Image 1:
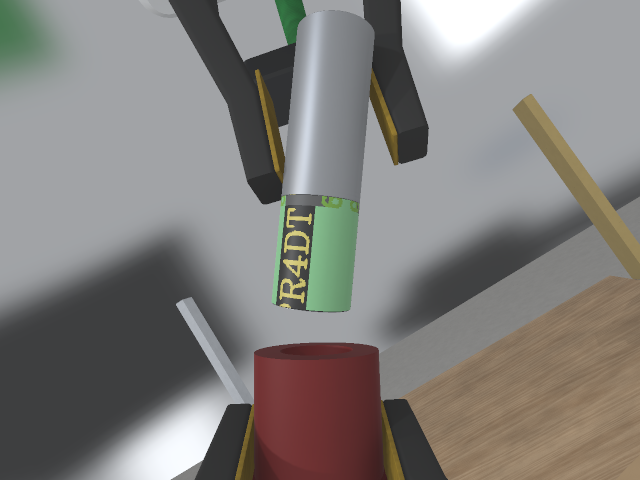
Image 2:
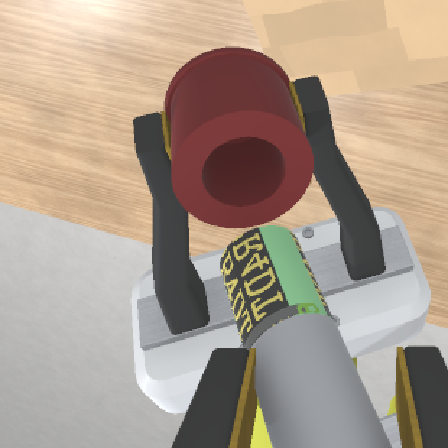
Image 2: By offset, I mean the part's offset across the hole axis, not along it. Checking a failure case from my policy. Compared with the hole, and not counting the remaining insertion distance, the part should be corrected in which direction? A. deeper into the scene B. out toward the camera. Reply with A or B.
B
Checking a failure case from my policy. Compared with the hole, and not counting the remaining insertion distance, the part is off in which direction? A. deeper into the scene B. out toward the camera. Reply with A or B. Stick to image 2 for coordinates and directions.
A
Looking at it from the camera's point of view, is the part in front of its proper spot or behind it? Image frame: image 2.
behind
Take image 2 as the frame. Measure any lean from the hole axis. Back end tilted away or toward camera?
away
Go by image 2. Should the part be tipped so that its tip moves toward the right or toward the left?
Its tip should move toward the right.
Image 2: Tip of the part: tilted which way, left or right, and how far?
7° to the left
